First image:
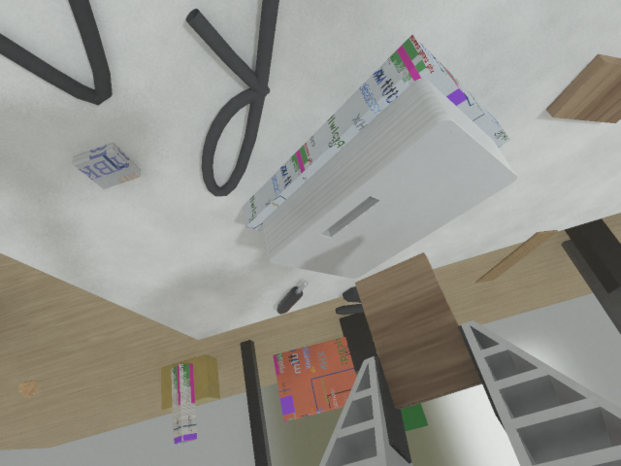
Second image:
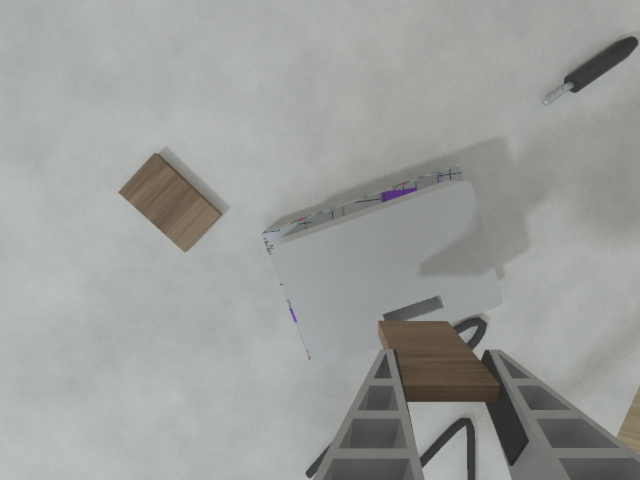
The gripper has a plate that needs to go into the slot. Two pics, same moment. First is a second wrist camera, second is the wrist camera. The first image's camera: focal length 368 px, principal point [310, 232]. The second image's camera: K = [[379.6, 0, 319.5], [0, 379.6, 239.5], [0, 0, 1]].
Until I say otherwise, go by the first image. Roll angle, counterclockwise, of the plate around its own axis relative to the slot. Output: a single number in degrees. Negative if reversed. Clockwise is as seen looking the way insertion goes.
-19.5
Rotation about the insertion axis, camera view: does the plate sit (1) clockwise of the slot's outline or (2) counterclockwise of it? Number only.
1
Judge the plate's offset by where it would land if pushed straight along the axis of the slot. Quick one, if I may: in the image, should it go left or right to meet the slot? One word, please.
left
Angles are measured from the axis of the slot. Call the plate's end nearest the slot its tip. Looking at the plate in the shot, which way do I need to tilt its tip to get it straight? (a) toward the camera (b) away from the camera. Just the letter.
a
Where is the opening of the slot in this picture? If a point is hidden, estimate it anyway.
[349, 218]
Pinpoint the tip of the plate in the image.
[390, 270]
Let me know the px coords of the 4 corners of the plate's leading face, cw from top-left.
[354, 282], [423, 251], [427, 257], [360, 286]
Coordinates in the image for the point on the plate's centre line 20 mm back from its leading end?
[408, 315]
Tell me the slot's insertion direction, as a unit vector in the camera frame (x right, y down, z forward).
[-0.22, -0.83, 0.51]
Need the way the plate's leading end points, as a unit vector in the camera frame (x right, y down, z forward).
[-0.22, -0.81, 0.54]
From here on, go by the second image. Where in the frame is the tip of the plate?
[412, 327]
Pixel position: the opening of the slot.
[413, 311]
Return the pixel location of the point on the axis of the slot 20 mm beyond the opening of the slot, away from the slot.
[425, 326]
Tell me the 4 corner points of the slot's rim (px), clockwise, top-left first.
[383, 314], [440, 295], [444, 307], [387, 326]
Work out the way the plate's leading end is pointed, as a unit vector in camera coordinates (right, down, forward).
[-0.01, -0.20, 0.98]
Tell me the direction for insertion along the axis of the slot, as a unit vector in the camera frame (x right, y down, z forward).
[-0.03, -0.17, 0.99]
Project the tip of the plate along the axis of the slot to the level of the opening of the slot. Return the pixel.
[397, 305]
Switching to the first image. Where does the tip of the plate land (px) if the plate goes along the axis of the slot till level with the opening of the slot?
[369, 213]
